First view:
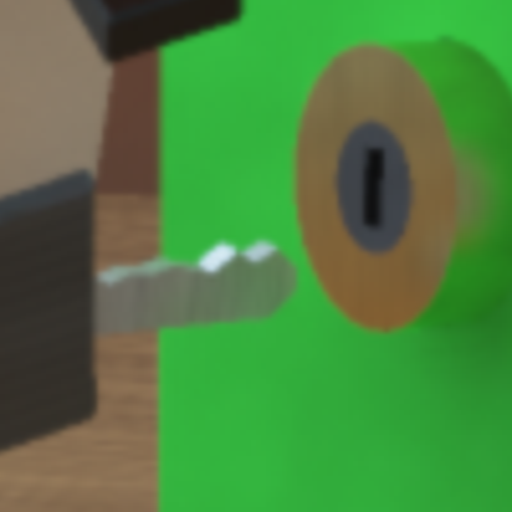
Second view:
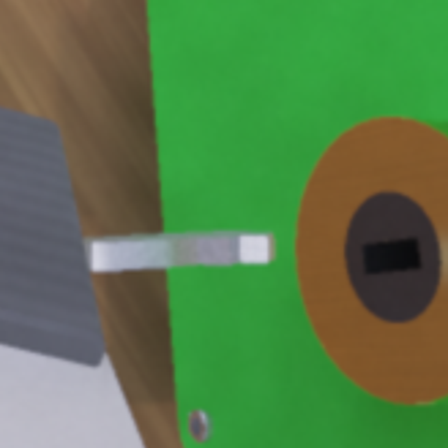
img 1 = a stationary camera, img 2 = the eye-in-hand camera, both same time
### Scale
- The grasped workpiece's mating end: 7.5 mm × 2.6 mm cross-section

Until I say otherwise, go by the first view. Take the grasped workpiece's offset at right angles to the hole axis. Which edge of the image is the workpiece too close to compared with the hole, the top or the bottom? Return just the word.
bottom
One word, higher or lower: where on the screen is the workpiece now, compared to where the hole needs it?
lower
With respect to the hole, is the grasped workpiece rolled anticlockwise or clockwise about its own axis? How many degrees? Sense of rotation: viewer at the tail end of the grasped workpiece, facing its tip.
Clockwise, 10 degrees
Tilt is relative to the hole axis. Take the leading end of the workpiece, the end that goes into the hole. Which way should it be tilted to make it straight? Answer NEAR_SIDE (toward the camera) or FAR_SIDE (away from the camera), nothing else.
NEAR_SIDE
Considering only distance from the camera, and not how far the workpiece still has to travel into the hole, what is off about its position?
It is too far from the camera
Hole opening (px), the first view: [373, 187]
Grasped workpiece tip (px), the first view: [288, 276]
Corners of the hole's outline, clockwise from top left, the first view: [365, 146], [383, 149], [382, 229], [364, 225]
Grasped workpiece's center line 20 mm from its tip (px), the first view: [127, 291]
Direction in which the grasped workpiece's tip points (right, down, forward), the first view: [0.75, -0.08, 0.66]
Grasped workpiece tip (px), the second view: [267, 244]
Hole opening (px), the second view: [391, 256]
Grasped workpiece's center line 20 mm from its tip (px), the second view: [112, 253]
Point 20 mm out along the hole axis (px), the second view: [238, 251]
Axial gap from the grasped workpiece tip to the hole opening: 9.0 mm
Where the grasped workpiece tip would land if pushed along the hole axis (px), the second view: [330, 247]
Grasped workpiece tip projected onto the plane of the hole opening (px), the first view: [362, 270]
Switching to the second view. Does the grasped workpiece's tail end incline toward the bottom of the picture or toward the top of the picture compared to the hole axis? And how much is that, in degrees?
Down, 4 degrees
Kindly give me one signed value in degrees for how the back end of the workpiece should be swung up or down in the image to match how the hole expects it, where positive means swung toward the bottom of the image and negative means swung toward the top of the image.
-4°
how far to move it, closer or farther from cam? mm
closer, 8.8 mm
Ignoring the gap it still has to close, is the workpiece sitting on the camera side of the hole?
No
